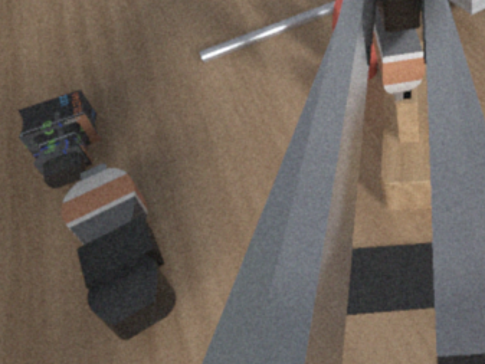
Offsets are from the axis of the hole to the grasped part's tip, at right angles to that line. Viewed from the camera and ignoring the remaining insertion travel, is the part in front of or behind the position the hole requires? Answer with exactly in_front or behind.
in_front

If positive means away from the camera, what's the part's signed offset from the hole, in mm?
-11.0 mm

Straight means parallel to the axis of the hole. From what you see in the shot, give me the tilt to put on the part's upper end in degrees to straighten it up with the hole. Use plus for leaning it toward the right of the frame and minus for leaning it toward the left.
-3°

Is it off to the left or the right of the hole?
left

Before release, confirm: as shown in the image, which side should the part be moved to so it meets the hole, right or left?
Right

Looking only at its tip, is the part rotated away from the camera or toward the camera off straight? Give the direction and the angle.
Away from the camera, 5°

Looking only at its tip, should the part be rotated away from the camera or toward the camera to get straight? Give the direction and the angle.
Toward the camera, 5°

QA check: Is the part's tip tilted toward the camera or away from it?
The tip is tilted 5° away from the camera.

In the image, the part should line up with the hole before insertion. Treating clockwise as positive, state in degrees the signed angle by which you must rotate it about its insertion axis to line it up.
+13°
